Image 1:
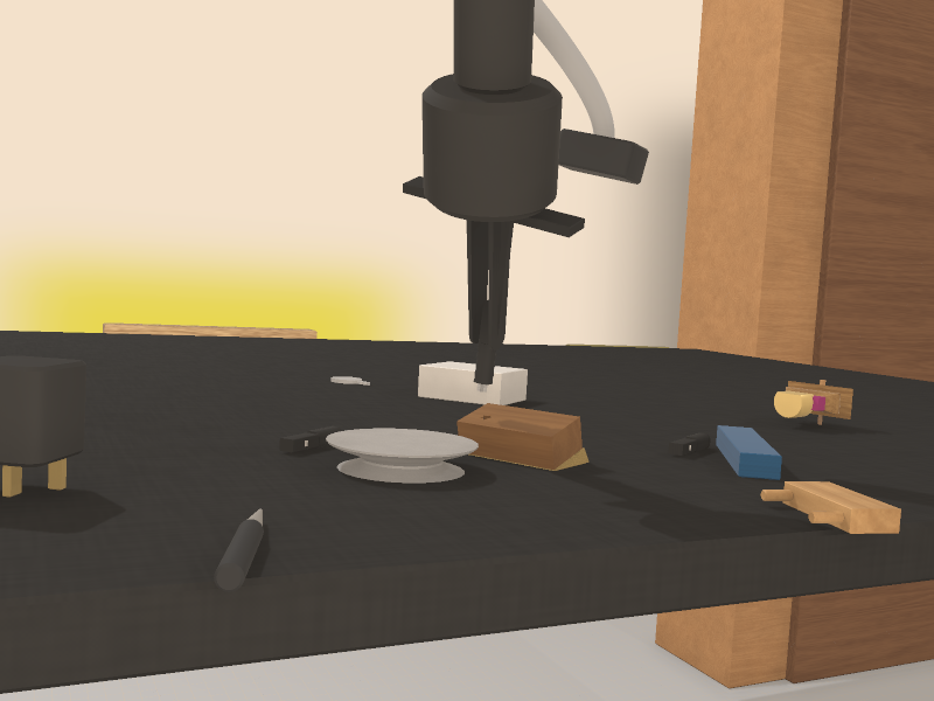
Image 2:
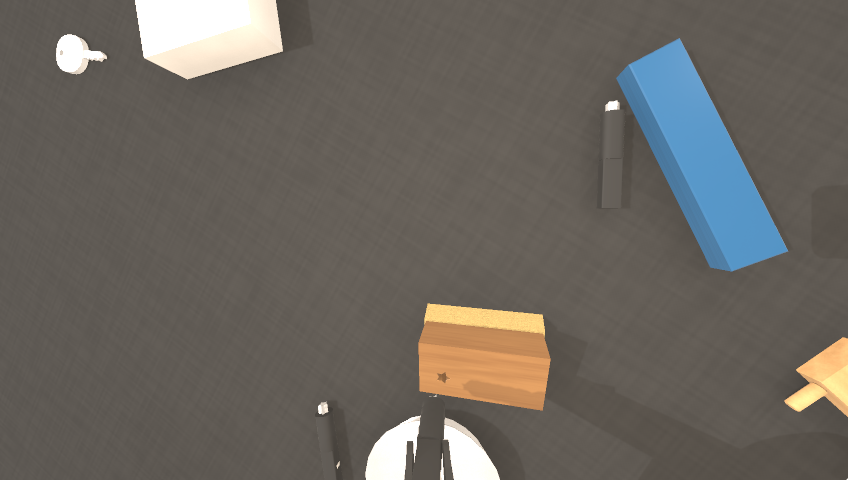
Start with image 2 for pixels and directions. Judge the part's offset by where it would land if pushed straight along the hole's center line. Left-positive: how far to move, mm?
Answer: -2.0 mm
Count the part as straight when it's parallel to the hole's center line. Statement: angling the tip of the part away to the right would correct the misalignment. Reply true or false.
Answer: true
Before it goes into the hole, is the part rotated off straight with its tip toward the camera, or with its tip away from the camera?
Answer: It's rotated with its tip away from the camera.
